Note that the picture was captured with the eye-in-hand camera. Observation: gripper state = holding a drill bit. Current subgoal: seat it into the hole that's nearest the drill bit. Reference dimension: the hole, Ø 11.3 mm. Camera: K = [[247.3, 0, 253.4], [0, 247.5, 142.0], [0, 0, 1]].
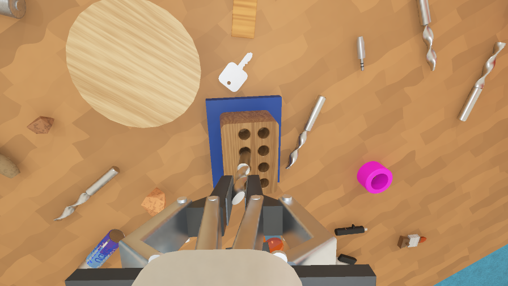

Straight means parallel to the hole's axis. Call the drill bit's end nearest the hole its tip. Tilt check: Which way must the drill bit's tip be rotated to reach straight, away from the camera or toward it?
The tip must be rotated 12.9° toward the camera.

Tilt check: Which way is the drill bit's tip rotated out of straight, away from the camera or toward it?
The tip is rotated 12.9° away from the camera.

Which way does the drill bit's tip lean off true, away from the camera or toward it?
Away

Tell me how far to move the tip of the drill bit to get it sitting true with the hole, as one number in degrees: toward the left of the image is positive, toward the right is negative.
6.6°

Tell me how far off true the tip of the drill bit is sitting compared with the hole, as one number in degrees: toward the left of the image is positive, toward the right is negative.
-6.6°

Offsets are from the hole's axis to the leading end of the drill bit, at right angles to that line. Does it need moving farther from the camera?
No.

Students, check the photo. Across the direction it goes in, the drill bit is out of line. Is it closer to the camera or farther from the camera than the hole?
Farther
